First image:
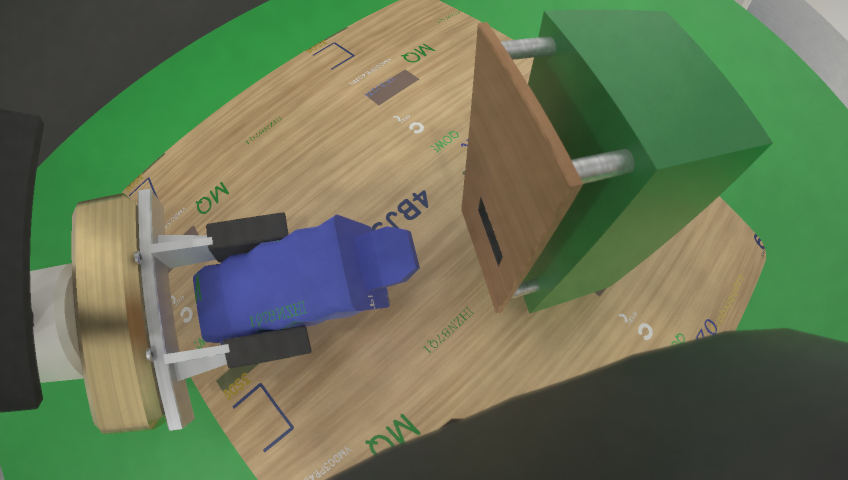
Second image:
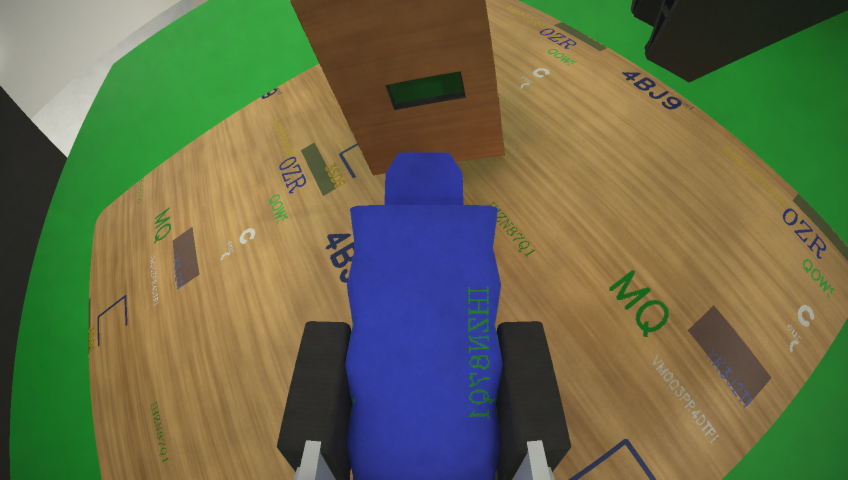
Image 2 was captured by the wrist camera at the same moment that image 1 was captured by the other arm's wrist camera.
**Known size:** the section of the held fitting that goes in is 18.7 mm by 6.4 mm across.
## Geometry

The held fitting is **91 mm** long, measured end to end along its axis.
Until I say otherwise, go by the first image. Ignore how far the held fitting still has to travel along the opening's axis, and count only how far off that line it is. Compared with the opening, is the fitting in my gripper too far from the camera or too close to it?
It's too far from the camera.

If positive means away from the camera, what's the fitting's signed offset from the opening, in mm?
+2 mm

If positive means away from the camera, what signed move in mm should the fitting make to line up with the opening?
-2 mm

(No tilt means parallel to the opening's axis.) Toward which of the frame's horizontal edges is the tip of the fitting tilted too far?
Toward the top edge

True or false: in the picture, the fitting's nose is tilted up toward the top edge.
True

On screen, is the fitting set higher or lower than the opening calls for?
higher

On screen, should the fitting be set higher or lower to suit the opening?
lower

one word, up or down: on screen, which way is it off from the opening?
up

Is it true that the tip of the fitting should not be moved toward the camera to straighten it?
Yes

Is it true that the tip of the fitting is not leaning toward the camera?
No
